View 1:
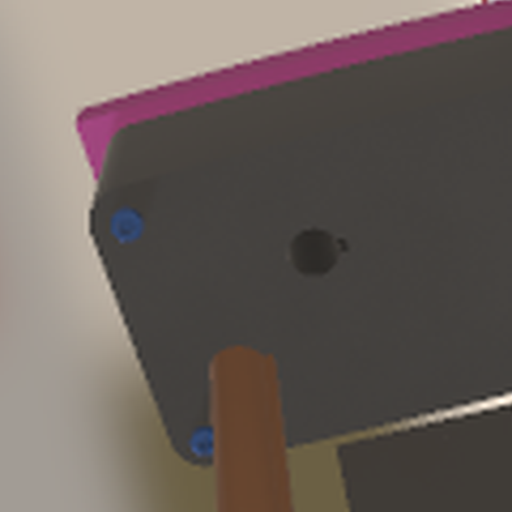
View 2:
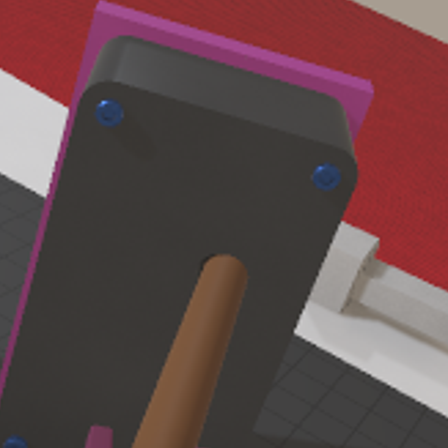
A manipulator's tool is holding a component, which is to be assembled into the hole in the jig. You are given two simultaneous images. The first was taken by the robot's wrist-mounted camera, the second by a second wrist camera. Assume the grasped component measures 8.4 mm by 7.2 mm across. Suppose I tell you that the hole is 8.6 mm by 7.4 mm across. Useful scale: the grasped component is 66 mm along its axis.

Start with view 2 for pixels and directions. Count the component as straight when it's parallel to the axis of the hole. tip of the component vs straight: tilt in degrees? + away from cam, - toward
+2°

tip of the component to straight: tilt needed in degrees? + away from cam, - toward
-2°

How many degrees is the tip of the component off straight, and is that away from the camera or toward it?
2°, away from the camera

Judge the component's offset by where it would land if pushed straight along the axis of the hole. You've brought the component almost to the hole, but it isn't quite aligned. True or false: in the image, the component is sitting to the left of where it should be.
False

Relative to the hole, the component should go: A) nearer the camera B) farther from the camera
B

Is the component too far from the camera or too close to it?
Too close to the camera, by 12.2 mm.

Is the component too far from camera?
No

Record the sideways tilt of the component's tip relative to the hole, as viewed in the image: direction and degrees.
Right, 8°

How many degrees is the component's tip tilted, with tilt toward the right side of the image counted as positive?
8°

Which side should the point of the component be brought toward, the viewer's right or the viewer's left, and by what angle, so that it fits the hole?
The viewer's left, 8°
